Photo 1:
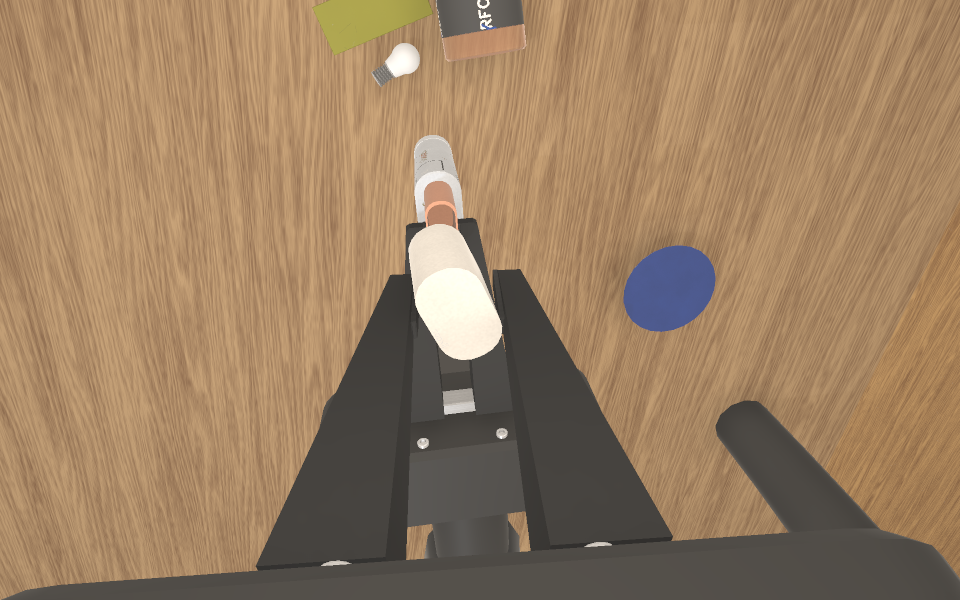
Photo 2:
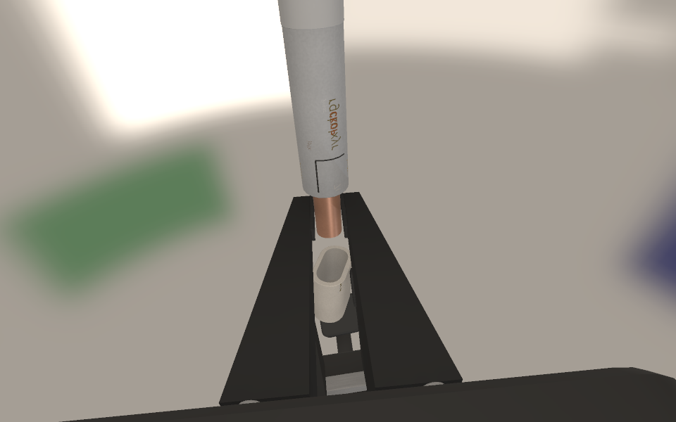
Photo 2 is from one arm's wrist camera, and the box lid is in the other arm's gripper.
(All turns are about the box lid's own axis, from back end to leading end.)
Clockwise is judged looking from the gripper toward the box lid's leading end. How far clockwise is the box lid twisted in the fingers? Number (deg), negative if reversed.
-22.9

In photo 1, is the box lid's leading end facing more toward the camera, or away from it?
away
